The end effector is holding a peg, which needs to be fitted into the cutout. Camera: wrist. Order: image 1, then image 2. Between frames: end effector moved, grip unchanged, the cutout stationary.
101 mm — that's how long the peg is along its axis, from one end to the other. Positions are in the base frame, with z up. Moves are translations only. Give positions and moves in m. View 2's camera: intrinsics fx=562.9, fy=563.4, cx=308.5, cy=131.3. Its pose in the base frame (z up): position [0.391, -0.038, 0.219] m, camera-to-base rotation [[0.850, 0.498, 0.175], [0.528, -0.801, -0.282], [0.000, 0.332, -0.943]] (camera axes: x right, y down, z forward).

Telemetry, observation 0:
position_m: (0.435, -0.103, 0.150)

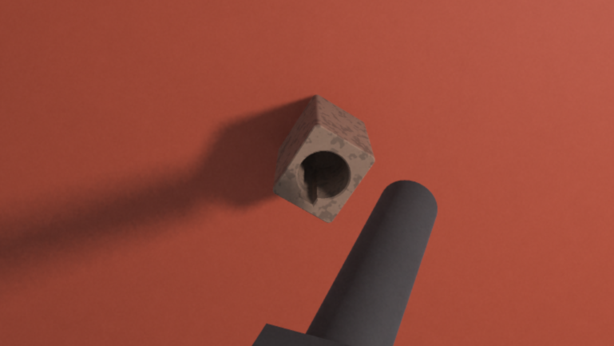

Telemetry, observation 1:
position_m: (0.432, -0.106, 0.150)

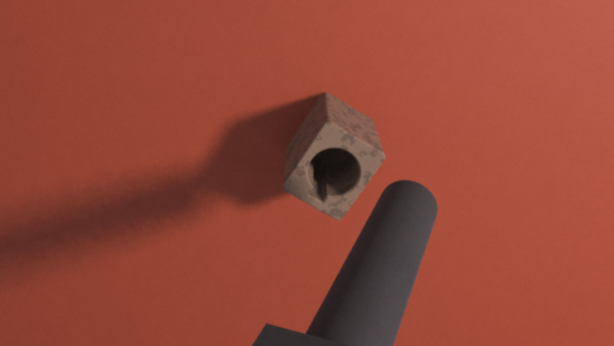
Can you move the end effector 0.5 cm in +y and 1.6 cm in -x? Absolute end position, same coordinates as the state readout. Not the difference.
(0.416, -0.101, 0.150)
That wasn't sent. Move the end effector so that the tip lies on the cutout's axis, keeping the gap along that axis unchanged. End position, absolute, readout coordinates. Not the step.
(0.417, -0.121, 0.150)
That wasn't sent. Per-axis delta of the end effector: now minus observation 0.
(-0.003, -0.003, 0.000)
